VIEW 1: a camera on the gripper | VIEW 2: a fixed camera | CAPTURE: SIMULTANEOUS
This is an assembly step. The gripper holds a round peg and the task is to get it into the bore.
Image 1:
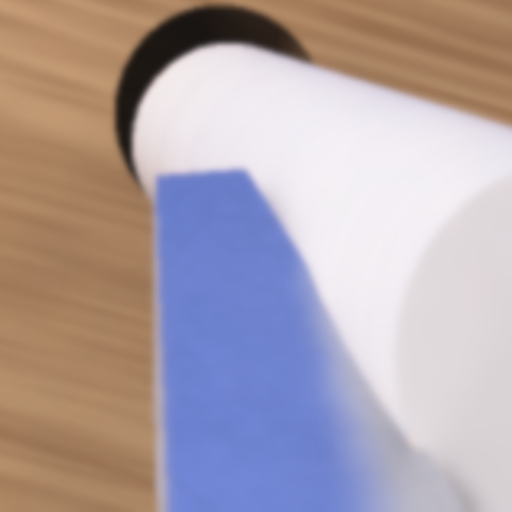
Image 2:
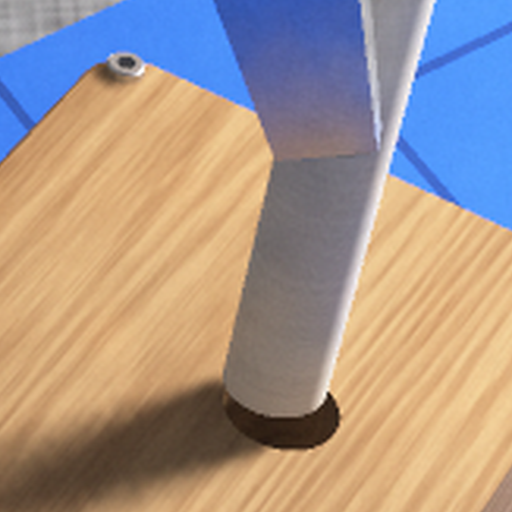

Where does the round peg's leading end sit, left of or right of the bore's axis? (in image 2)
Left

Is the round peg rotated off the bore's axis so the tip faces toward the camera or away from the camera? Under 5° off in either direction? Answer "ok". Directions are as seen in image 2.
ok

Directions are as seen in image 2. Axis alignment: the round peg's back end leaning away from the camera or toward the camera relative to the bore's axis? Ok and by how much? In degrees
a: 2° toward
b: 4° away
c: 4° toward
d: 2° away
d

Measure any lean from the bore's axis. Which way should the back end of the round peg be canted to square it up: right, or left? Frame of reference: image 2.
It should be canted right.
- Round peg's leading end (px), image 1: (231, 144)
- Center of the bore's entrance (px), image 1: (220, 114)
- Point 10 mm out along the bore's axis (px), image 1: (248, 121)
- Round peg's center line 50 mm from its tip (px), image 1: (400, 246)
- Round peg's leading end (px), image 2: (274, 381)
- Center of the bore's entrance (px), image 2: (281, 408)
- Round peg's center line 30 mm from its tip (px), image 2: (318, 212)
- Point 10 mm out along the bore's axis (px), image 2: (297, 356)
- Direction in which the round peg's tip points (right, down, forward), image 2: [-0.09, 0.66, 0.75]
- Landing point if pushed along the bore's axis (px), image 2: (268, 403)
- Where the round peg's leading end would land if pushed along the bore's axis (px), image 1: (219, 140)

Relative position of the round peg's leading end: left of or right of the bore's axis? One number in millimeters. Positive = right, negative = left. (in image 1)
-0.1

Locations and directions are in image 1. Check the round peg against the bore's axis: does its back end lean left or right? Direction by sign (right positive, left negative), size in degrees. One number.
-2

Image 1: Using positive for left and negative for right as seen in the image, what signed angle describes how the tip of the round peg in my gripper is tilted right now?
-2°

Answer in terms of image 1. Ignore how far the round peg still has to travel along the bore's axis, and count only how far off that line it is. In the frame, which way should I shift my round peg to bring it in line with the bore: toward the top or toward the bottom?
top

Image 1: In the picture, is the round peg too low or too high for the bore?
It's too low in the picture.
